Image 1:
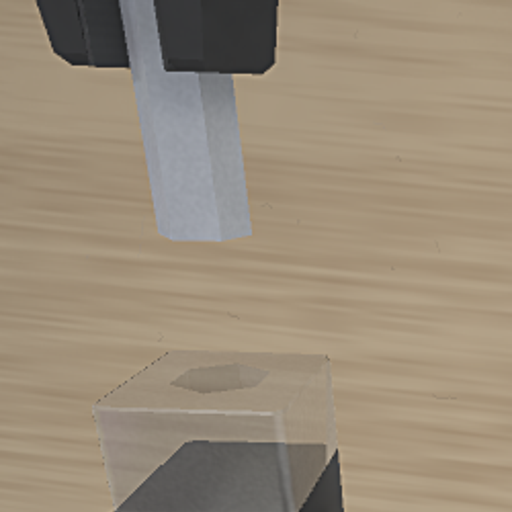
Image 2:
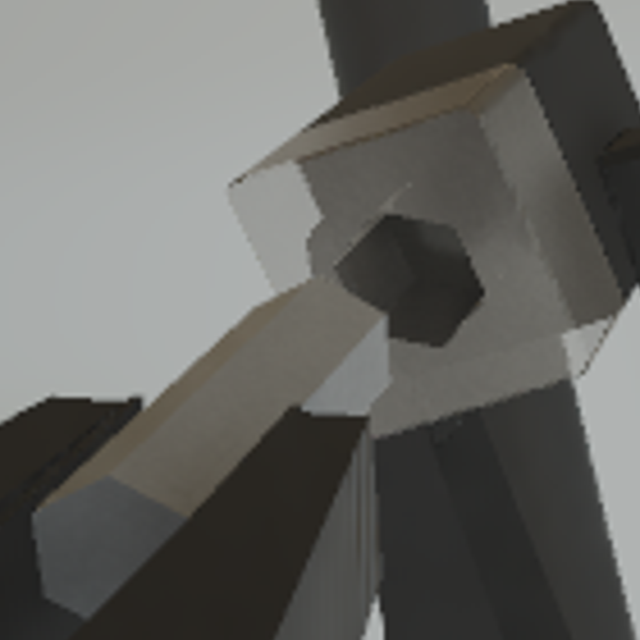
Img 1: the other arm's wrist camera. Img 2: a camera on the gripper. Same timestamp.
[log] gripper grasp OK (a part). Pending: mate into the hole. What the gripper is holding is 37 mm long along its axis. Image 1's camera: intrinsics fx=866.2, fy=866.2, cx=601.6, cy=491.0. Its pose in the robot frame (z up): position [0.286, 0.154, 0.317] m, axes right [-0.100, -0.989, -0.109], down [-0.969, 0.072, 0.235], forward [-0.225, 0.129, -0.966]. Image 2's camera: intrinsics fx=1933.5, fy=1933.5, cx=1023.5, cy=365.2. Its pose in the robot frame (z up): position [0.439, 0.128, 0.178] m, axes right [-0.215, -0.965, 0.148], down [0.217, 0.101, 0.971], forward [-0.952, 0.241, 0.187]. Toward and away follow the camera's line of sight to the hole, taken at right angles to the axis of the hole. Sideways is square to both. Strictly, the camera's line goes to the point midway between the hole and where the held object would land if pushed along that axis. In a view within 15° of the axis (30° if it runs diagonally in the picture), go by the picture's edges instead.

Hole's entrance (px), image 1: (221, 377)
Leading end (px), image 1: (205, 234)
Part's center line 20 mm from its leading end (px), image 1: (182, 75)
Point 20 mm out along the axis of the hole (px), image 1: (200, 238)
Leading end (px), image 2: (323, 344)
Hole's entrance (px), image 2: (410, 280)
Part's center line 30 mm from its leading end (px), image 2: (168, 509)
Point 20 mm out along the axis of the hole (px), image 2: (335, 363)
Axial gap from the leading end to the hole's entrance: 20.3 mm
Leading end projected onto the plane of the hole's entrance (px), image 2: (401, 262)
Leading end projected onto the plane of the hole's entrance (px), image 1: (226, 373)
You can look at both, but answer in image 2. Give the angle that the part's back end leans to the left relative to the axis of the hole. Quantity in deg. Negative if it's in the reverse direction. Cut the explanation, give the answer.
0
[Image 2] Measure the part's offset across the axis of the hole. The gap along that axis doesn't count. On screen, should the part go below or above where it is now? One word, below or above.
below
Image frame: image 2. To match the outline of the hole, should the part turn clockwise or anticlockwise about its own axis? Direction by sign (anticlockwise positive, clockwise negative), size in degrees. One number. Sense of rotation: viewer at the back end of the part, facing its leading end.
22
